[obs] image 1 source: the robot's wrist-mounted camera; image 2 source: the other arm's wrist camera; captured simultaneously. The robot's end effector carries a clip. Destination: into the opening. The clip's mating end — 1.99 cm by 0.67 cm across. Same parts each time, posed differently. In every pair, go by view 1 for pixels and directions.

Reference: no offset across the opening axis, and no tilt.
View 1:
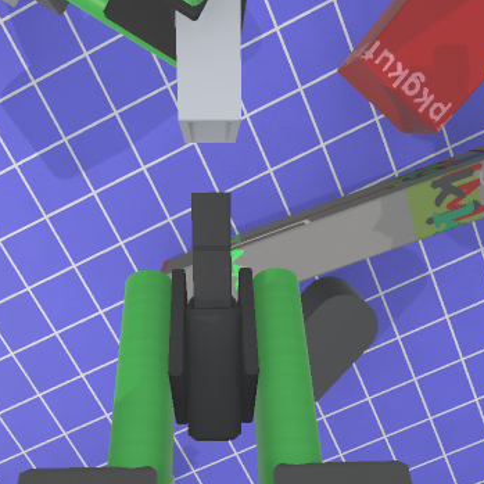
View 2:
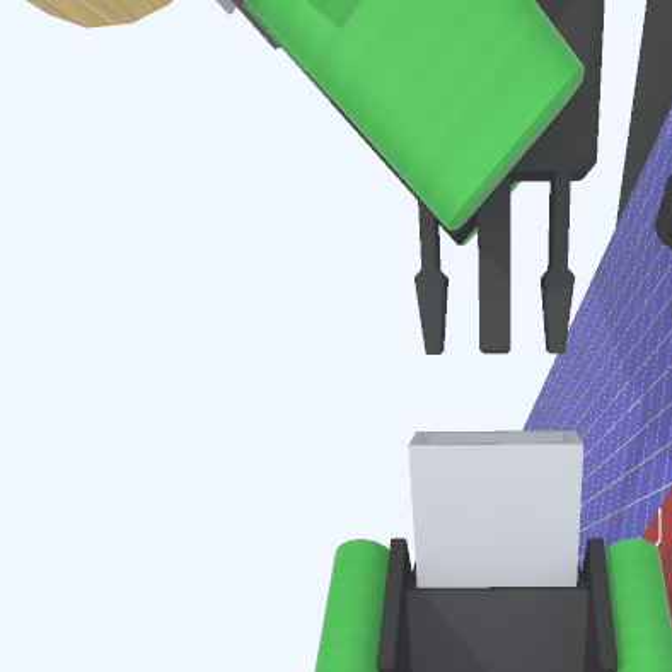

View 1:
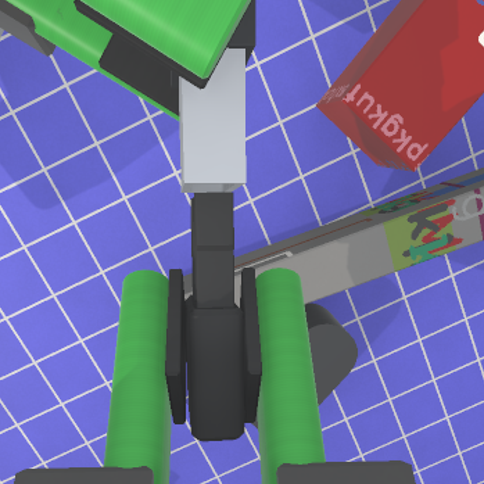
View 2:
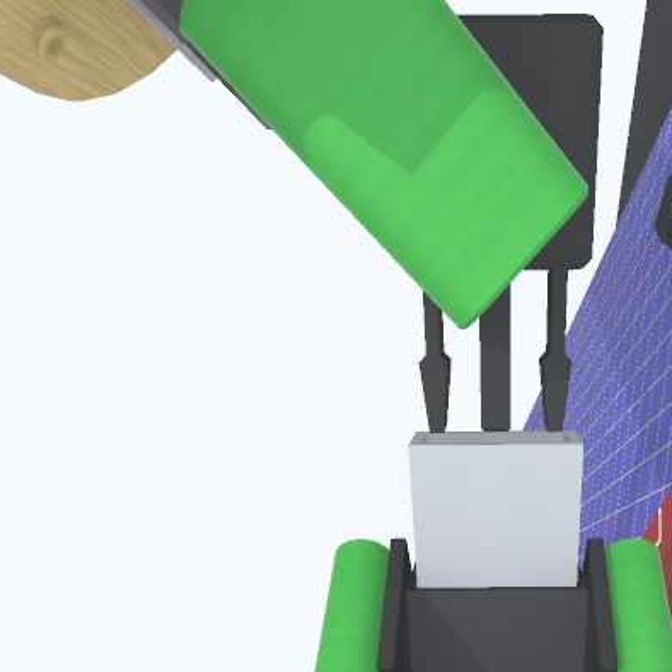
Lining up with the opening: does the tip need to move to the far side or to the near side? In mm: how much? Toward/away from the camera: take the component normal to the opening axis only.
0.0 mm
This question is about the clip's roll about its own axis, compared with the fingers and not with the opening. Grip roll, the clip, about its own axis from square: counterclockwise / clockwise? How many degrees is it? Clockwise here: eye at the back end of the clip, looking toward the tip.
Clockwise, 4°
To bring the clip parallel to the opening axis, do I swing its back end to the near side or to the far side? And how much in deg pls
0°
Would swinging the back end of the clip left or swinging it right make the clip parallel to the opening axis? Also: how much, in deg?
0°
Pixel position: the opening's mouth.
(210, 188)
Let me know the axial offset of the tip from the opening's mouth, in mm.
1.3 mm

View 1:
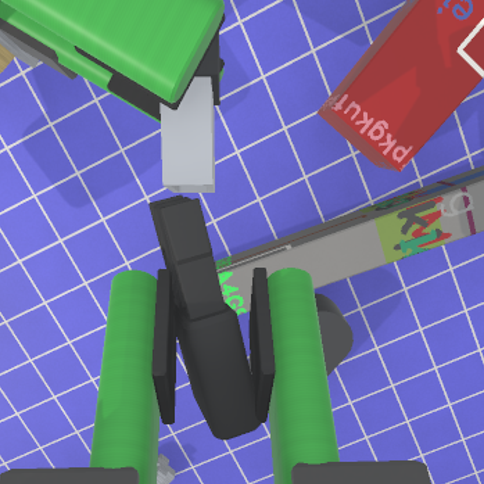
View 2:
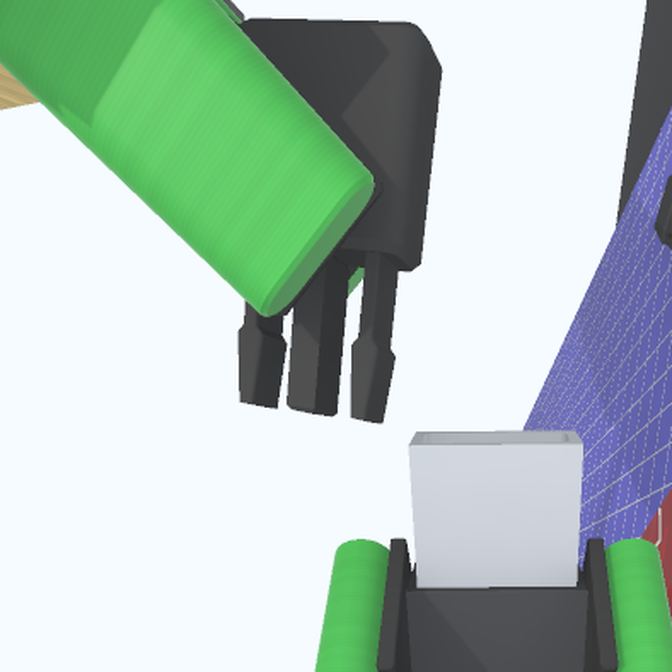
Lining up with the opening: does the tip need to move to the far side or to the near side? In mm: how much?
Far side, 24.4 mm
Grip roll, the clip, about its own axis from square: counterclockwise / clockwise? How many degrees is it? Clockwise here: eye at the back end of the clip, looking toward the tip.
Clockwise, 13°
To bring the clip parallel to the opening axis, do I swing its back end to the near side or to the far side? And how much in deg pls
Near side, 8°
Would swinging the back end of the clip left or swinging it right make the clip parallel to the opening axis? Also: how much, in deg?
Left, 13°
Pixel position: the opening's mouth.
(191, 189)
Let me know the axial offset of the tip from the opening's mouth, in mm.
3.8 mm

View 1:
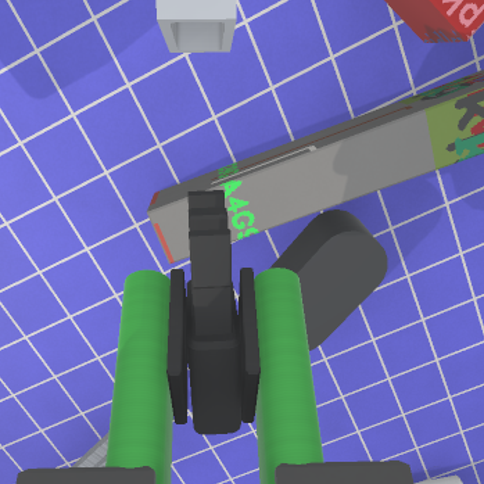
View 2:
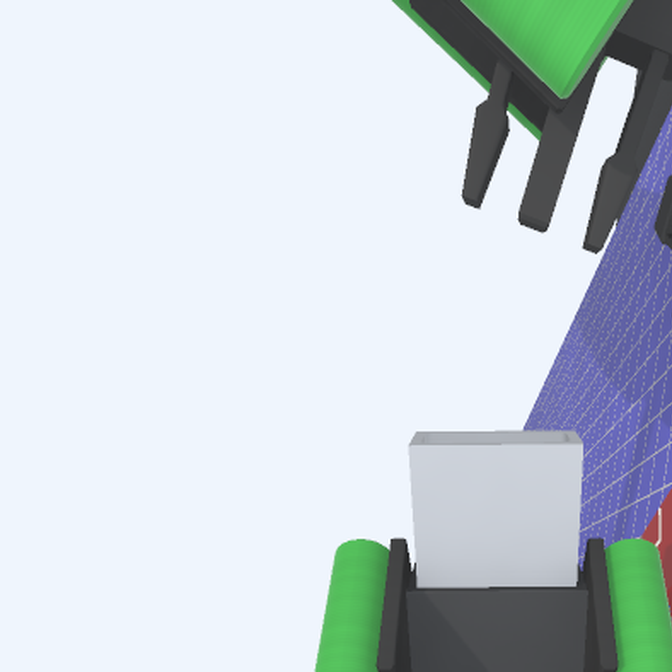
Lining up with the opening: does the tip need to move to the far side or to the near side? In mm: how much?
Near side, 4.7 mm
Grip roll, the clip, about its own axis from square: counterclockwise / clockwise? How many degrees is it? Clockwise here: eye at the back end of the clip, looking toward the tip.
Clockwise, 2°
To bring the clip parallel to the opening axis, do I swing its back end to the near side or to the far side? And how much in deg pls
Near side, 19°
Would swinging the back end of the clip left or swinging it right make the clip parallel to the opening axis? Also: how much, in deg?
Left, 1°
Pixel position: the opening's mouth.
(198, 38)
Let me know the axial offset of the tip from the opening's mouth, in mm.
25.6 mm
